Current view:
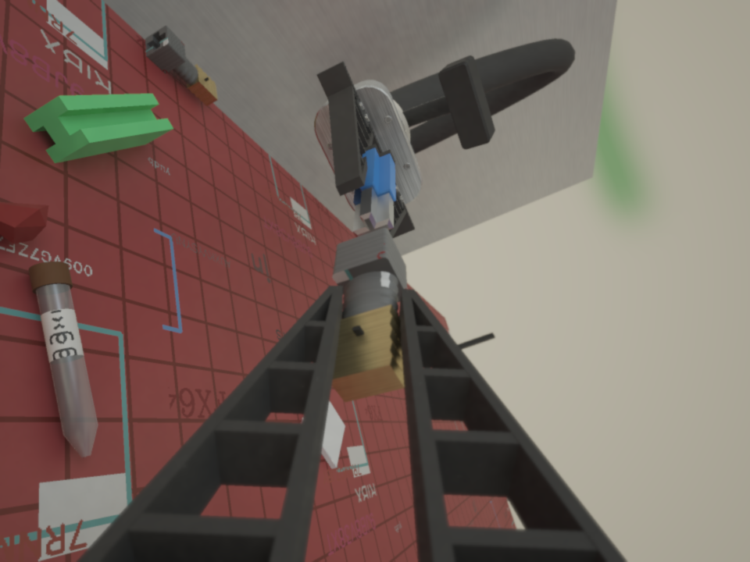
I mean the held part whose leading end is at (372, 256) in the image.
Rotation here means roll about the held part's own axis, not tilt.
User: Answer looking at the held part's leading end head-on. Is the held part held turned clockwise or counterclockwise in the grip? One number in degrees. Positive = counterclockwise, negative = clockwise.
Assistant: -26
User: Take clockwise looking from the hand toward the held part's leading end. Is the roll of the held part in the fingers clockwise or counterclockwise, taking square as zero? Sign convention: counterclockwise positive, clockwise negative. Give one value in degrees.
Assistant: 26
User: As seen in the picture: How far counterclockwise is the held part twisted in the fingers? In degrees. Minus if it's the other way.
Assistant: 26
